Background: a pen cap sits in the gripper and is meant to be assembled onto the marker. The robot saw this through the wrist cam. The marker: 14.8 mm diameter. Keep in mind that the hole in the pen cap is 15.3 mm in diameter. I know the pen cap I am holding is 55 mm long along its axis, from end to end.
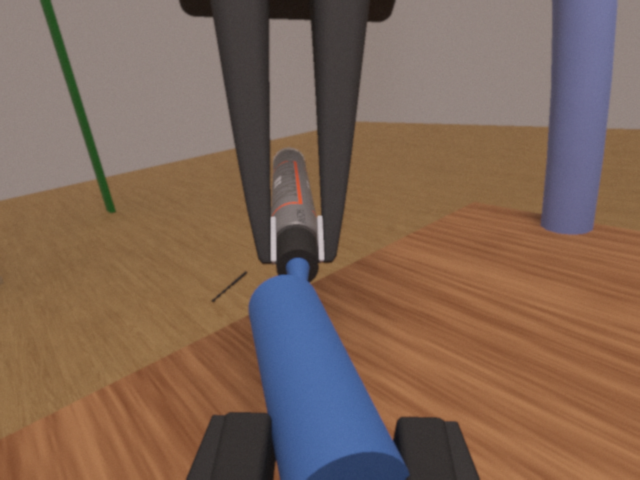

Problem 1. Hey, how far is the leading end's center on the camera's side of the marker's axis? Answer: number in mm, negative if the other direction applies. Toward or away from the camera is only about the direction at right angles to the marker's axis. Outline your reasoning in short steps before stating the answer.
Leading end at (283, 305), marker at (299, 285)
Gap along the axis ≈ 12.2 mm
Pushed straight on, it lands at (283, 281)
Its miss has a component of 5.4 px nearer to the camera
Scale that way ≈ 2.95 px/mm
Offset = 5.4 / 2.95 = 1.8 mm
Answer: 1.8
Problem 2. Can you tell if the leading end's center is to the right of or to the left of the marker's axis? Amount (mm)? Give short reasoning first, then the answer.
Leading end at (283, 305), marker at (299, 285)
Gap along the axis ≈ 12.2 mm
Pushed straight on, it lands at (283, 281)
Its miss has a component of 15.7 px to the left
Scale that way ≈ 3.47 px/mm
Offset = 15.7 / 3.47 = 4.5 mm
Answer: left, 4.5 mm
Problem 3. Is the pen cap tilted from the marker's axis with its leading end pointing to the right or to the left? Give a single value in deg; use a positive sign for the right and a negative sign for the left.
-10
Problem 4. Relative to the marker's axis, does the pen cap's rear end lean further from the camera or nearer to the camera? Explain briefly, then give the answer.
If it were straight, the pen cap would be seen about 35° from end-on
It's seen about 32° from end-on
Its rear end leans 35 - 32 = 3° nearer to the camera, so its leading end points further from the camera
Answer: nearer
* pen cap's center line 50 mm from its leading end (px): (341, 472)
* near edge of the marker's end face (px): (298, 279)
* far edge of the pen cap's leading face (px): (285, 335)
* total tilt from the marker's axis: 10°
